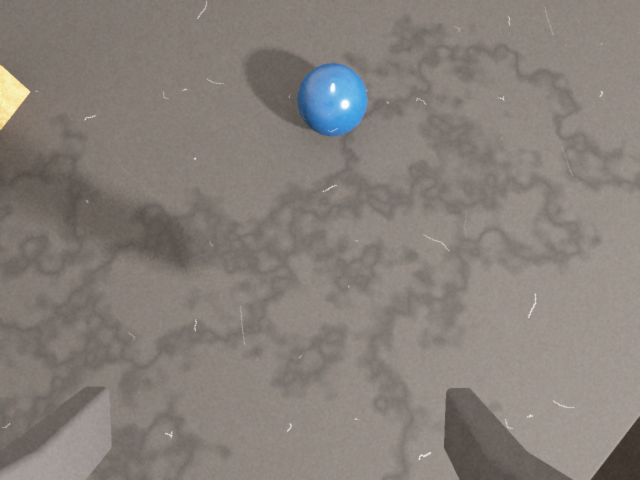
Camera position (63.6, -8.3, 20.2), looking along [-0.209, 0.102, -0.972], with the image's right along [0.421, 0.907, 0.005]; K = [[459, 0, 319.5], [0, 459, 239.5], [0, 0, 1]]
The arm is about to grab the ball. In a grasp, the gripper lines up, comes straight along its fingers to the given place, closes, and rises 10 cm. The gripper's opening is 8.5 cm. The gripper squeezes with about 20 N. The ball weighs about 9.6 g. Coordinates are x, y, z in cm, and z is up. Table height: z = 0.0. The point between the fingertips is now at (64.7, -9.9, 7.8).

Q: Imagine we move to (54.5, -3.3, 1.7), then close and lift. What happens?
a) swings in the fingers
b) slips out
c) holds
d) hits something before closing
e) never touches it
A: c

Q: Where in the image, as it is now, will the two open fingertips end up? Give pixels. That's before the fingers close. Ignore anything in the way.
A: (238, 109) and (430, 111)

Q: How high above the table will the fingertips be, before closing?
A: 1.7 cm
